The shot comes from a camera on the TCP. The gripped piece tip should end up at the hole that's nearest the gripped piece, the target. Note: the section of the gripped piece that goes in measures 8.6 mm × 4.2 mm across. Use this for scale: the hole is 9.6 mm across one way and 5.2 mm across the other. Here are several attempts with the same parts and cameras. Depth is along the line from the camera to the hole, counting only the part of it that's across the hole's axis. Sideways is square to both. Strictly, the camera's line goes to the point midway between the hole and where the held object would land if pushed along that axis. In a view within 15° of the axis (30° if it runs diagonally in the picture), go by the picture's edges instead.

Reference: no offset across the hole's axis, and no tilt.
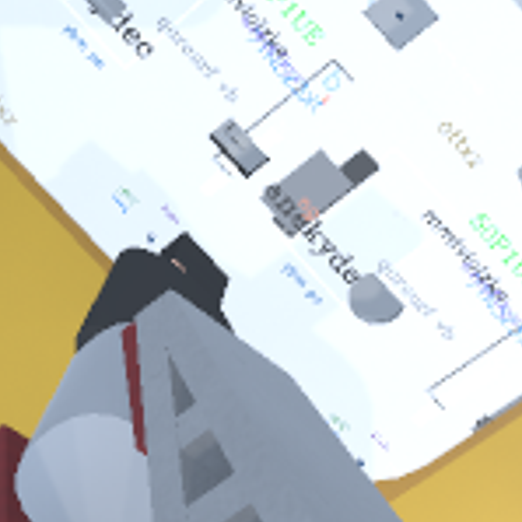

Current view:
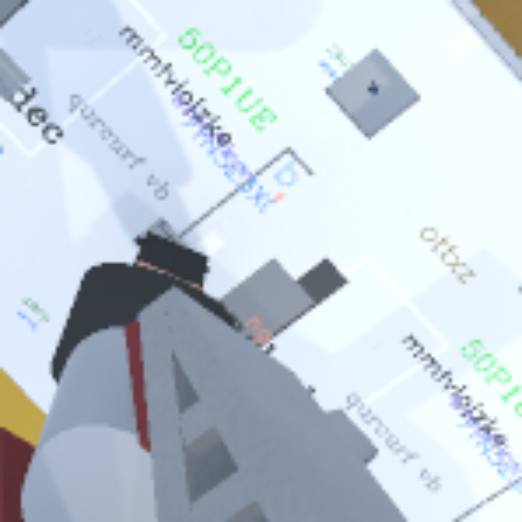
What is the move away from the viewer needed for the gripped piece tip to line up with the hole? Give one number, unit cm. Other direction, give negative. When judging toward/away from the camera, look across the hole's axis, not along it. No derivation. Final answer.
0.0

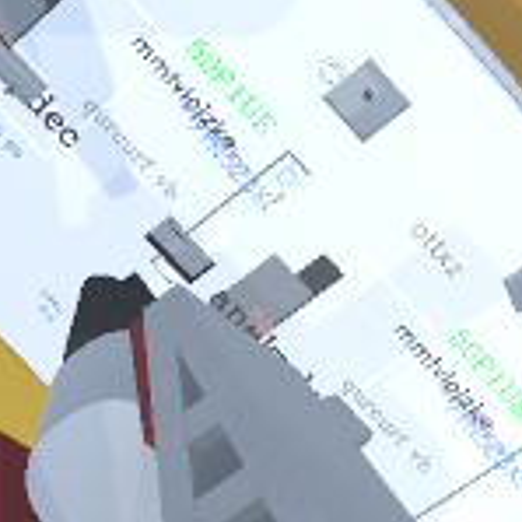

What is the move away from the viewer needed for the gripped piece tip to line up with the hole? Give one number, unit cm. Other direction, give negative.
-0.3

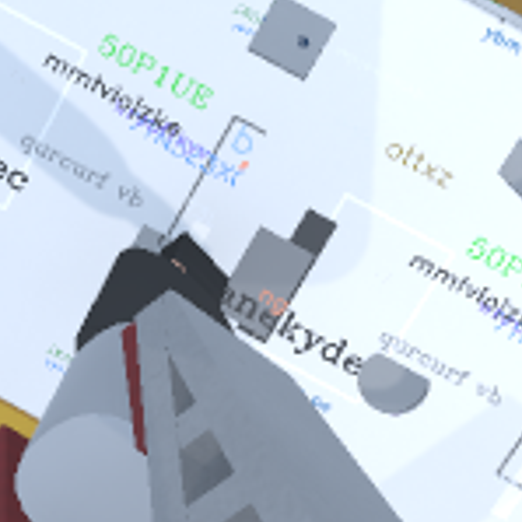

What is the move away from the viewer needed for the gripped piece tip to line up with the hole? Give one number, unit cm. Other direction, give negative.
0.2

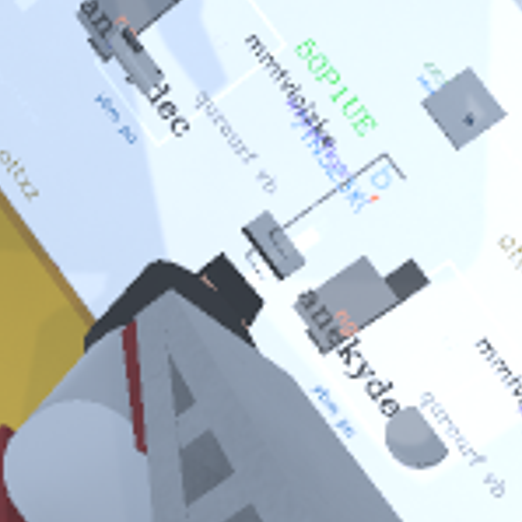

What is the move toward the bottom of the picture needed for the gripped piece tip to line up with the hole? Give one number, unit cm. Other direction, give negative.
0.0

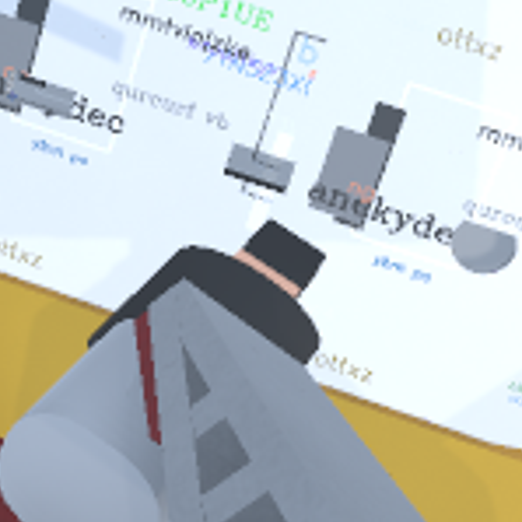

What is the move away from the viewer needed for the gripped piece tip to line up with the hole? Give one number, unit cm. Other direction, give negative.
0.2

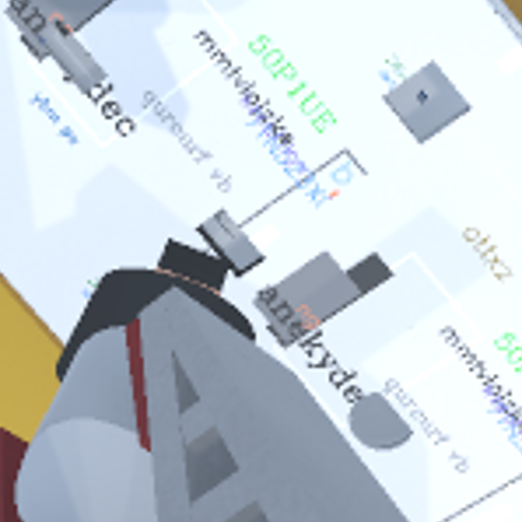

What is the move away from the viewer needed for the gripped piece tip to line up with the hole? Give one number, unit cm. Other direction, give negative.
0.2

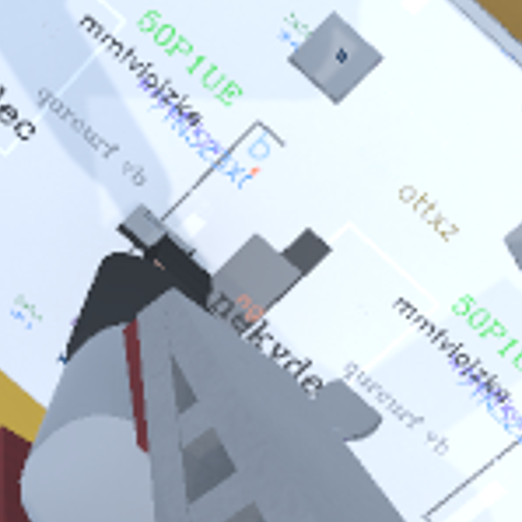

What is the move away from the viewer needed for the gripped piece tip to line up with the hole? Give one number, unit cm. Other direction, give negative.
-0.2
